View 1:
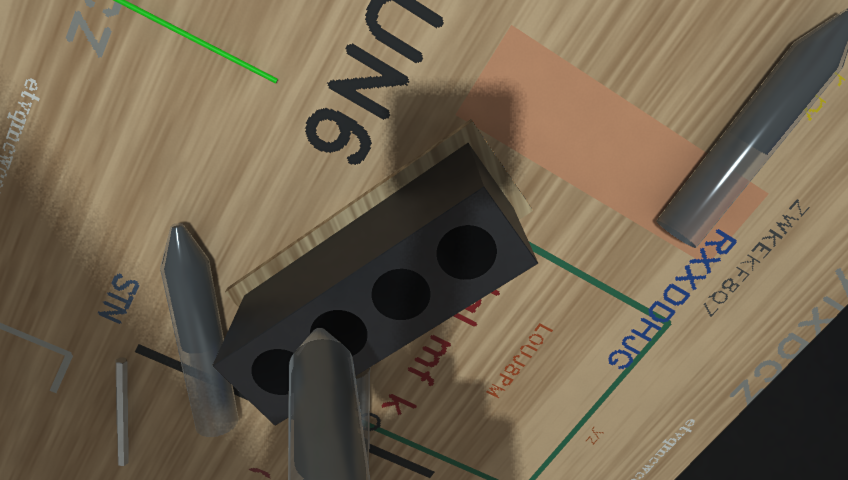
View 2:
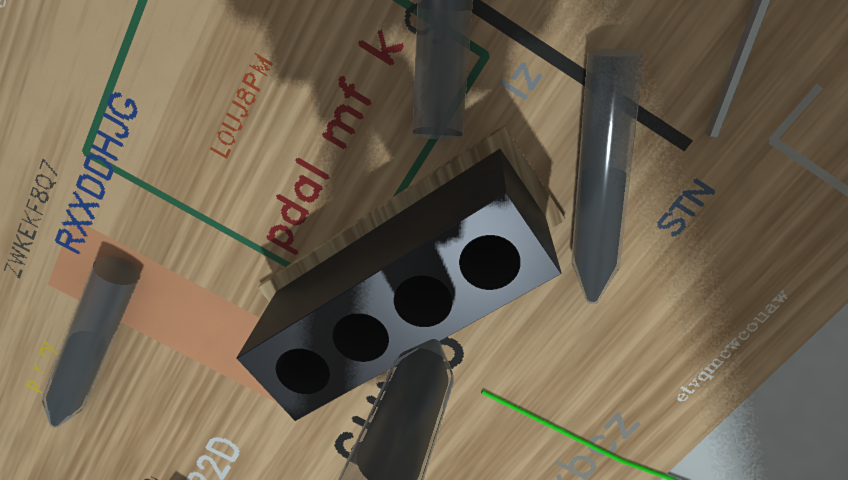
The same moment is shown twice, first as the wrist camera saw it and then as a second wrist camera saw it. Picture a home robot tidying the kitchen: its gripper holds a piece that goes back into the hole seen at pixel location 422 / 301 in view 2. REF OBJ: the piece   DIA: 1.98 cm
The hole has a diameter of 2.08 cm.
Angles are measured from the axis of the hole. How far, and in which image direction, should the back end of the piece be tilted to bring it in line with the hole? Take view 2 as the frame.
8.7° to the right

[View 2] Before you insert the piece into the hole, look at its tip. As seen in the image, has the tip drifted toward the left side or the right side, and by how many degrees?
The right side, 8.7 degrees
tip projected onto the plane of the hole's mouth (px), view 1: (323, 313)
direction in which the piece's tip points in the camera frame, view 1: [-0.19, -0.42, 0.89]
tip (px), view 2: (434, 345)

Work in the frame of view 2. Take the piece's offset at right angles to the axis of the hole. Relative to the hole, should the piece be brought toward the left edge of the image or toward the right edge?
It should be brought toward the left edge.
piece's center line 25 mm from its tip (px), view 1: (322, 380)

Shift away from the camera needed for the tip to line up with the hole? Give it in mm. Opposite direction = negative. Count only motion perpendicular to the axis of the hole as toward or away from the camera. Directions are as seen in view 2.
-9
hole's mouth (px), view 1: (338, 334)
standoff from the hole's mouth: 13 mm
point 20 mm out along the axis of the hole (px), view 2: (418, 332)
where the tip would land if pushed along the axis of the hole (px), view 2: (436, 324)
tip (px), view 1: (319, 334)
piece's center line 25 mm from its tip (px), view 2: (417, 389)

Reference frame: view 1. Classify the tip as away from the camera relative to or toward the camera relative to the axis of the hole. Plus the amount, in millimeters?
8 mm toward
